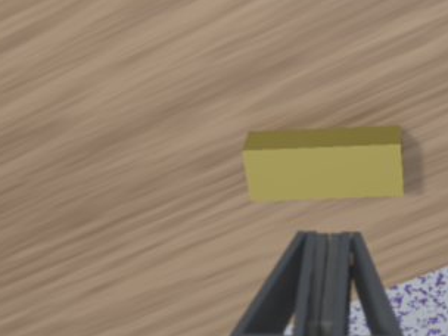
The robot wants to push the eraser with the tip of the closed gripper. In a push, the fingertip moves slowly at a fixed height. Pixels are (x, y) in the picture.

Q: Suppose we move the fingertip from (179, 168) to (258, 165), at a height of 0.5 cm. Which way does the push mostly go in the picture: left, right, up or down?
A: right

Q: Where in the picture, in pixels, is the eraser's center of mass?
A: (325, 163)

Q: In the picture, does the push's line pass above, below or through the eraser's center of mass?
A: Through it

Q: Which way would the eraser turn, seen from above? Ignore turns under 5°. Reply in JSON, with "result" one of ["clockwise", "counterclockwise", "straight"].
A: {"result": "straight"}
